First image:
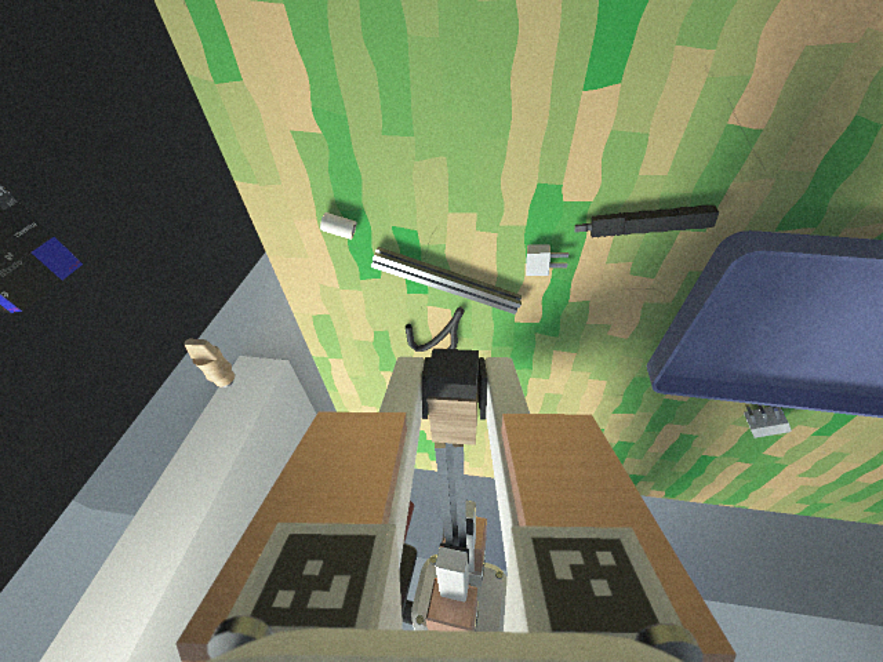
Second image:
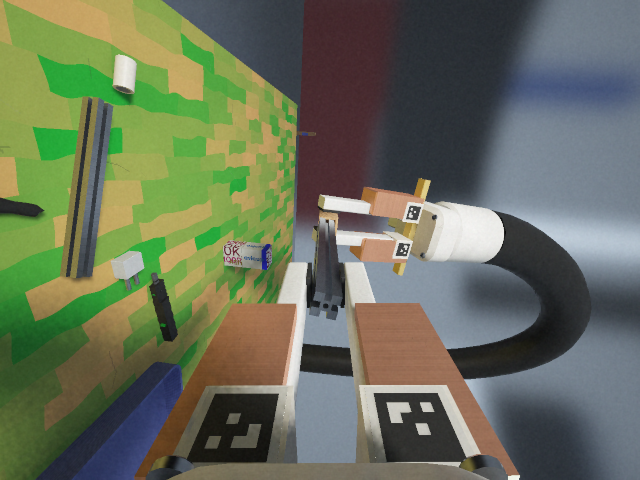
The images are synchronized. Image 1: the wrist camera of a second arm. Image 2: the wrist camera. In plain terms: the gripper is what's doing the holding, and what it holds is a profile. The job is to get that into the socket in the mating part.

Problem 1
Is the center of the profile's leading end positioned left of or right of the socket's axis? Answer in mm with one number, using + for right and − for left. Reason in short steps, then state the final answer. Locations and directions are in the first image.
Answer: Tip at [448, 435], socket at [455, 425]
Gap along the axis ≈ 9.0 mm
Pushed straight in, it lands at [447, 419]
Its miss has a component of 8.0 px left
Scale that way ≈ 2.98 px/mm
Offset = 8.0 / 2.98 = 2.7 mm
=> -2.7

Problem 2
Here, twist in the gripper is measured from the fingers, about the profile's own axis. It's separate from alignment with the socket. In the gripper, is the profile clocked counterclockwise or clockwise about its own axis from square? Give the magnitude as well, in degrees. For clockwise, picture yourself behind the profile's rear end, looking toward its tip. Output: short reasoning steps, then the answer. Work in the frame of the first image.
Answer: Across its tip, its midline runs from [434, 436] to [462, 434]
Square in the fingers, that would run from [434, 433] to [462, 437]
So it's rolled about 15° clockwise
=> Clockwise, 15 degrees

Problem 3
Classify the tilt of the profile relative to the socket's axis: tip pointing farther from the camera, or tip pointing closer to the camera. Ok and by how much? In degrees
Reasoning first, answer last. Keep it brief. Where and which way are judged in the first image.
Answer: Tip at [448, 435]
50 mm back along its center line: [453, 503]
If it were straight, that would be at [453, 503]
The difference has a component of 0.0 px closer to the camera
At about 2.26 px/mm, that's 0.0 / 2.26 = 0.0 mm
Its rear end leans asin(0.0 / 50) = 0° that way
=> 0 degrees

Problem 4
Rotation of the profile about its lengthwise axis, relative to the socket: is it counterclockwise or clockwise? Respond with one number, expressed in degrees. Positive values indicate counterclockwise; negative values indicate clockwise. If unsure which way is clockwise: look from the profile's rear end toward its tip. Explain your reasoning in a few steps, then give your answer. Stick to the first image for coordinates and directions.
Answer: Across its tip, its midline runs from [434, 436] to [462, 434]
Matched to the socket, that would run from [434, 434] to [462, 436]
So it's rolled about 9° clockwise
=> -9

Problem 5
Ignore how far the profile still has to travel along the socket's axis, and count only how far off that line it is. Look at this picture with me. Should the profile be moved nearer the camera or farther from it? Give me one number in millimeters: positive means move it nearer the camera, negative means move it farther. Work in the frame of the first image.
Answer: +2.6 mm
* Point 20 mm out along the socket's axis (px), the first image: [457, 458]
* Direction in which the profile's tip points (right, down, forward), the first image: [-0.04, -0.77, -0.64]
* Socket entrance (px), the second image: [327, 226]
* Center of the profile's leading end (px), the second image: [325, 225]
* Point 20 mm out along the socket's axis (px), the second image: [328, 234]
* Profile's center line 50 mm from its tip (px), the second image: [325, 251]
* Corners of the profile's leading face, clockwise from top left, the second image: [320, 217], [334, 220], [330, 233], [316, 230]
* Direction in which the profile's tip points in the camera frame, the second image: [0.00, -0.33, 0.94]
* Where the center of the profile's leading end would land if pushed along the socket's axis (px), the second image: [325, 222]
